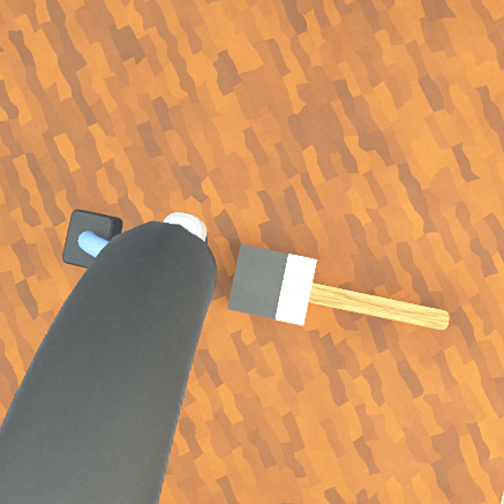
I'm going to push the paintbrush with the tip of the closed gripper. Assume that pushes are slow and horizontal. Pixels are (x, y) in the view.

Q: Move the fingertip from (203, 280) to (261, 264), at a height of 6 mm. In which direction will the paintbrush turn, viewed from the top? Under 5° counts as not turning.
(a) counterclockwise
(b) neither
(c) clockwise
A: c
